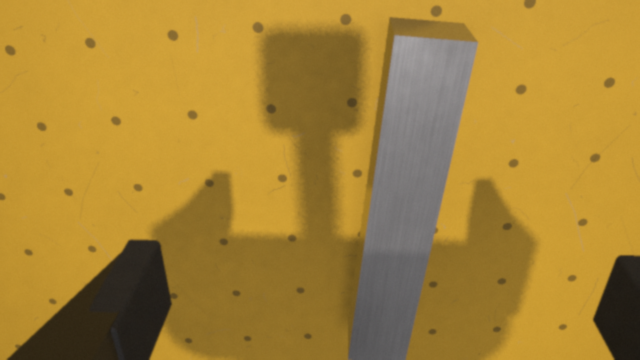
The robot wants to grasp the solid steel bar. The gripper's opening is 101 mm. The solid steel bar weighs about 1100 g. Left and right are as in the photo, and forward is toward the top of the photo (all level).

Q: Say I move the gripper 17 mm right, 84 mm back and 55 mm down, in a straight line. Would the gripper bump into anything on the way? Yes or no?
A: No
